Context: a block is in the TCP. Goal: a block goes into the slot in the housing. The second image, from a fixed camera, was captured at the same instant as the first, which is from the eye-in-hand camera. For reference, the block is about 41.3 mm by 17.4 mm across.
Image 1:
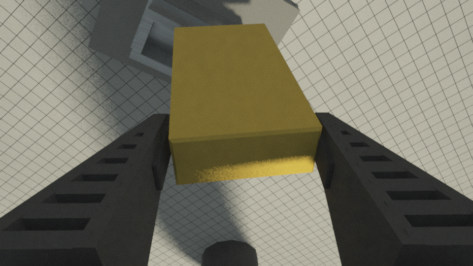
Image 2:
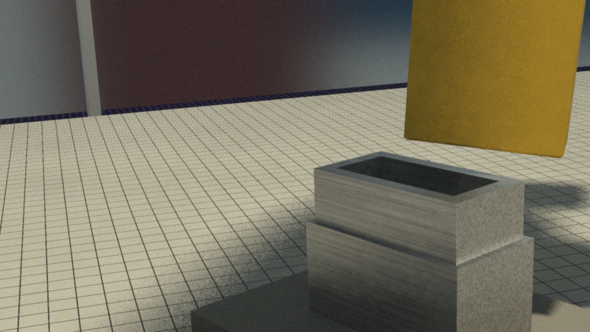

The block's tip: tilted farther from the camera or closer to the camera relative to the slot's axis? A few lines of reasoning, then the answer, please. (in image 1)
Tip at [220, 42]
50 mm back along its center line: [233, 98]
If it were straight, that would be at [221, 94]
The difference has a component of 3.3 px farther from the camera
At about 2.49 px/mm, that's 3.3 / 2.49 = 1.3 mm
Its tail end leans asin(1.3 / 50) = 1° that way, so its tip points closer to the camera
=> Closer
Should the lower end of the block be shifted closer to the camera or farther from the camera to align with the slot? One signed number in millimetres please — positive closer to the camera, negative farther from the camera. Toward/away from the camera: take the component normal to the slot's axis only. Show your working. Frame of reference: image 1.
Image 1: tip at [220, 42], slot at [186, 57]
Image 2: tip at [485, 141], slot at [414, 174]
Let g be the gap along the axis, d the offset away from image 1's camera, and s the offset to the right in image 1
s ≈ 15.7 mm
In image 1 it looks -10.1 mm out along the axis: 0.4 g + 0.91 d - 0.1 s = -10.1
In image 2 it looks 8.9 mm out along the axis: 0.97 g - 0.24 d - 0.1 s = 8.9
Solving: g = 7.6 mm, d = -12.7 mm
=> -12.7
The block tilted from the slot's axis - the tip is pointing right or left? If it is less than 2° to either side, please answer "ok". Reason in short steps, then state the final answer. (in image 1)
Tip at [220, 42]
50 mm back along its center line: [233, 98]
If it were straight, that would be at [221, 94]
The difference has a component of 12.8 px right
At about 2.82 px/mm, that's 12.8 / 2.82 = 4.5 mm
Its tail end leans asin(4.5 / 50) = 5° that way, so its tip points left
=> Left
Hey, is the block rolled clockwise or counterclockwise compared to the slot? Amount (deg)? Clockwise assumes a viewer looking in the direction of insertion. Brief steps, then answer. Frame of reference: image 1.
Across its tip, its midline runs from [178, 45] to [261, 40]
Matched to the slot, that would run from [181, 24] to [255, 59]
So it's rolled about 29° counterclockwise
=> Counterclockwise, 29°
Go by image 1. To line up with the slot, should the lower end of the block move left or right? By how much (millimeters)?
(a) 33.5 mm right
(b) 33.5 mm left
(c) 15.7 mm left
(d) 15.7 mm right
c
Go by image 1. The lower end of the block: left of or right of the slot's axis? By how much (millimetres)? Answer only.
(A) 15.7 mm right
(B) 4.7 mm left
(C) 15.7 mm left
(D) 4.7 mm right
A
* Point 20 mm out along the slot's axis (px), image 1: [183, 74]
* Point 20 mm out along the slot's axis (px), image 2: [413, 101]
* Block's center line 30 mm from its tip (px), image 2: [496, 30]
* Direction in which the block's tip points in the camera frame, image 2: [-0.02, 0.95, 0.32]
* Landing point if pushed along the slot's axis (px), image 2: [485, 168]
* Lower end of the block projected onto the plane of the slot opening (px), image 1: [220, 37]
